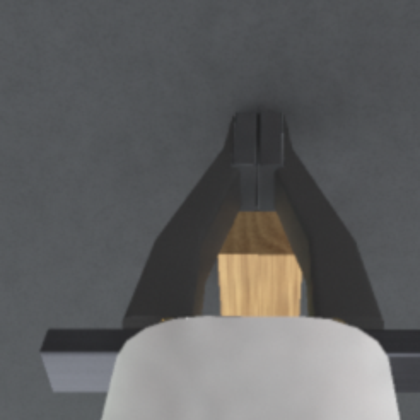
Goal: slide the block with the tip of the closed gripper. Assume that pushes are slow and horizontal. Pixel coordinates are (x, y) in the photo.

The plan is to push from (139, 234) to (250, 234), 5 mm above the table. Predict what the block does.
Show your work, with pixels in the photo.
In the photo, it goes mostly right.
The center of mass is at (260, 267). Projected to the push's height, it's at (260, 257).
The push's line passes above the center of mass.
Pushing right, above the center of mass, turns it clockwise.
Answer: It slides, and turns clockwise by about 35° (seen from above).
